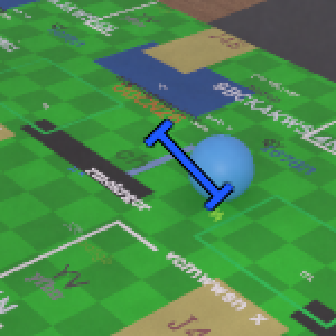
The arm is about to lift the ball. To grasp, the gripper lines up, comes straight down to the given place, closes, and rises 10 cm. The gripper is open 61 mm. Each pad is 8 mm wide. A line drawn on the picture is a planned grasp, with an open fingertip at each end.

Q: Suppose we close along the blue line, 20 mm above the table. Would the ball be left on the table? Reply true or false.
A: true
